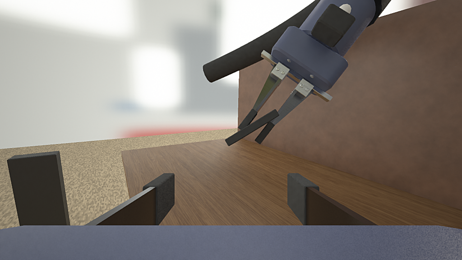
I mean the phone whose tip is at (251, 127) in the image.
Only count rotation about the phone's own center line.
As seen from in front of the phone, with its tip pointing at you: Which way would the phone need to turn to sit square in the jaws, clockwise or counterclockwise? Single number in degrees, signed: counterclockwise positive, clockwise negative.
+21.1
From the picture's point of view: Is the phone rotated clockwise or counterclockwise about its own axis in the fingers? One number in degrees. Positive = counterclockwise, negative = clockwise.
-21.1
